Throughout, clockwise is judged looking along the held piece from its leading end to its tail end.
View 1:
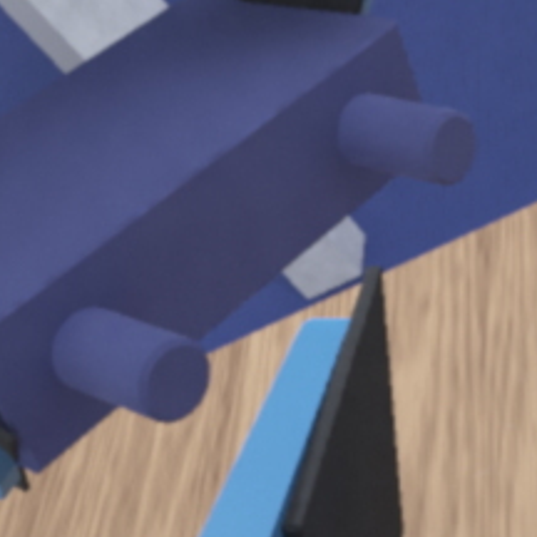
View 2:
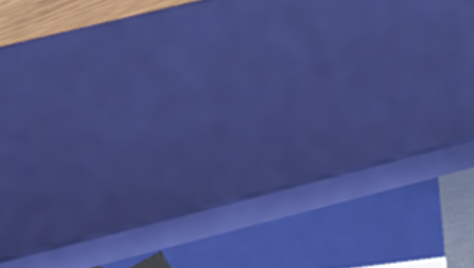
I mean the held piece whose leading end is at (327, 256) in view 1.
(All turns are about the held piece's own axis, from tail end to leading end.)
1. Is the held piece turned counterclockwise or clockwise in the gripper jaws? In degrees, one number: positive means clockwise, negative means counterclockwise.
15

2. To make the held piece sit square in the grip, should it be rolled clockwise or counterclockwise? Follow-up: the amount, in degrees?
Counterclockwise, 15°

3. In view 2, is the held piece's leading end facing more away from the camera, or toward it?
Away
